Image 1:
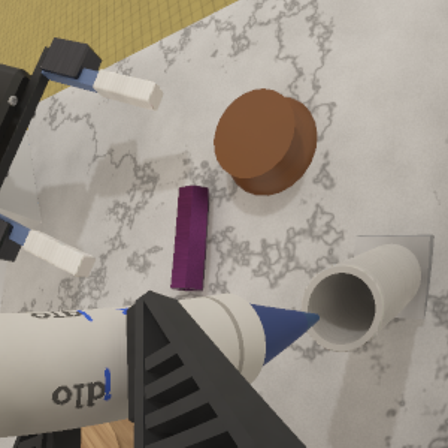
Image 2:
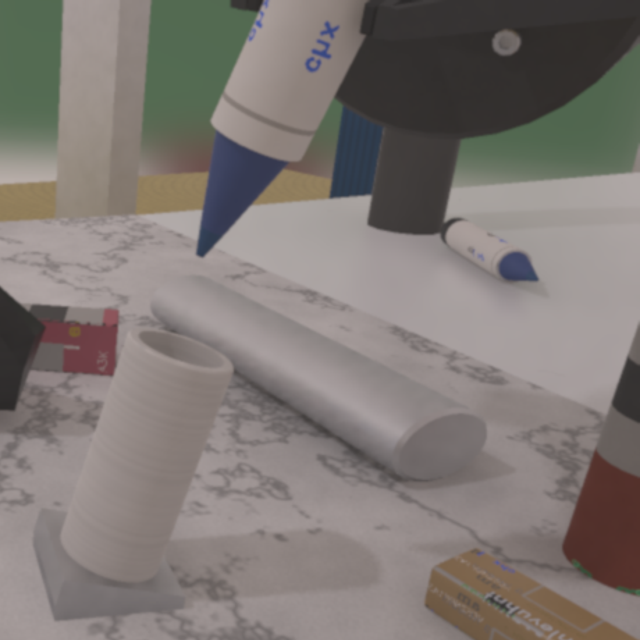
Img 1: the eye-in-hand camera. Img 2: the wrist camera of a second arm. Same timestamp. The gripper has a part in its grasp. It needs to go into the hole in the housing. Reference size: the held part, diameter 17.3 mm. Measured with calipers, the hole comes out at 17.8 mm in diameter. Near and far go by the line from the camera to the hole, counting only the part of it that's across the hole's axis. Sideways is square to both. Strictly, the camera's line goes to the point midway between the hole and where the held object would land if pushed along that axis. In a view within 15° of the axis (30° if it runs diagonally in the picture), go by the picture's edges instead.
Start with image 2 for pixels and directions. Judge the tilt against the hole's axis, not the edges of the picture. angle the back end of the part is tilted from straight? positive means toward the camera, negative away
+13°
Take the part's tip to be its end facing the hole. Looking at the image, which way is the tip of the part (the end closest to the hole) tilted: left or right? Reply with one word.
left
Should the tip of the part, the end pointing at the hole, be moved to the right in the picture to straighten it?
Yes
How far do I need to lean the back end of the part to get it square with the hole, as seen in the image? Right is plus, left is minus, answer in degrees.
-6°
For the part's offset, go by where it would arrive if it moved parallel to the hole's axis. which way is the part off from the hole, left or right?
left
